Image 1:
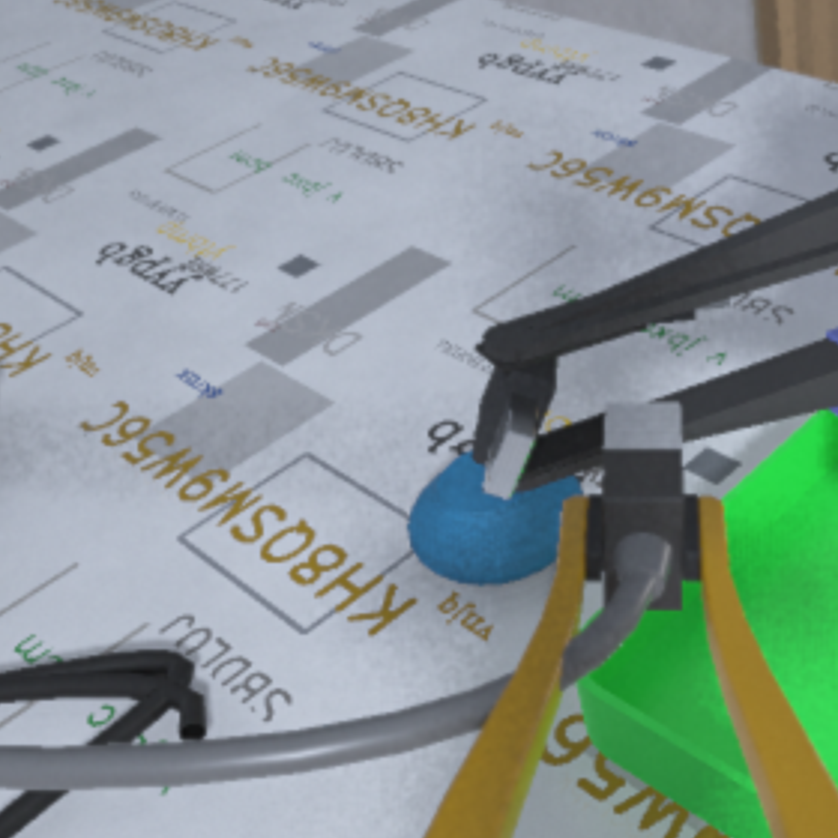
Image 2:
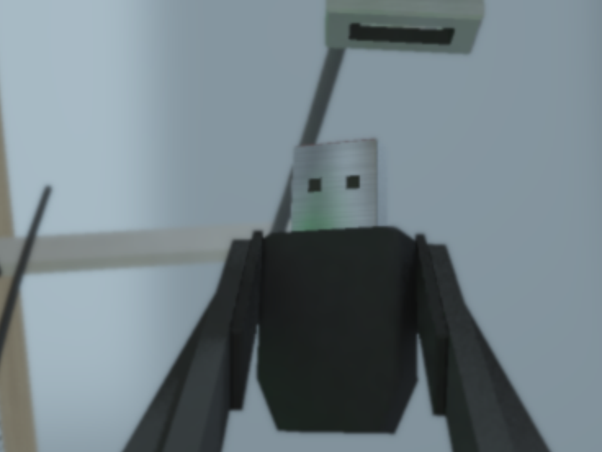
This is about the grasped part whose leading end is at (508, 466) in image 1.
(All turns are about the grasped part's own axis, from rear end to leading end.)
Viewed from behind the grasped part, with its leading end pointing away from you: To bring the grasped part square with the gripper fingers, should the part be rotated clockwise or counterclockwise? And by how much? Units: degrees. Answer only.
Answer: Clockwise, 21.3°
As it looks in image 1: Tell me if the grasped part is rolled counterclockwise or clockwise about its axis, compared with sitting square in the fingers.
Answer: Clockwise
